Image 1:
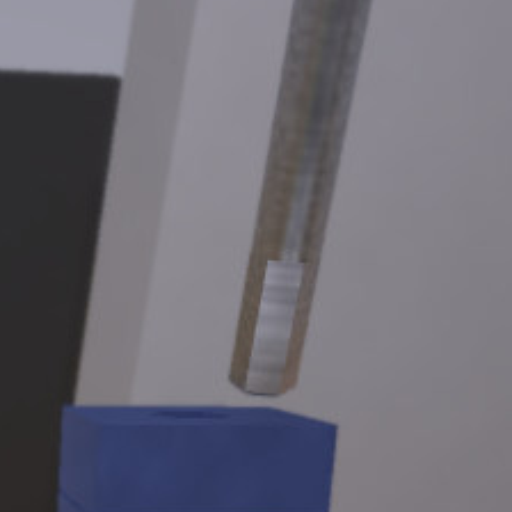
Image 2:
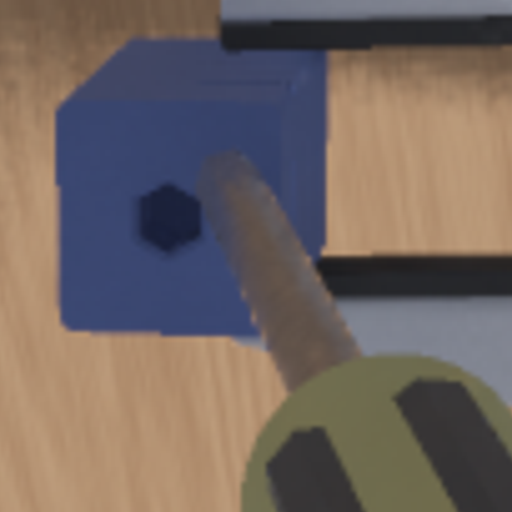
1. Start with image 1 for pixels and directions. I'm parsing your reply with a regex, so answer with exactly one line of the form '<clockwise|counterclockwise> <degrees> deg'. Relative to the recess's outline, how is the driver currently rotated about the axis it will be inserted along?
clockwise 16 deg
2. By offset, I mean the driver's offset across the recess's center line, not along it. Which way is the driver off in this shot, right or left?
It's off to the right.
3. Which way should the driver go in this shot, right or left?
It should go left.
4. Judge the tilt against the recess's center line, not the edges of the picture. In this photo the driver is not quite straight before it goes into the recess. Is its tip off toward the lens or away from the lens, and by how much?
Away from the lens, 16°
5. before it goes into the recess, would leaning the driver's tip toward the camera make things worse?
no
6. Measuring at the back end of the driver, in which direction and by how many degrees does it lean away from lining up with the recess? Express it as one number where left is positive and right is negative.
-5°
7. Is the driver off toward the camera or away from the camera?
toward the camera
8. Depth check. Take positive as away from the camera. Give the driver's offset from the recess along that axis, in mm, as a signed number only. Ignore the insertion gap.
-3.6
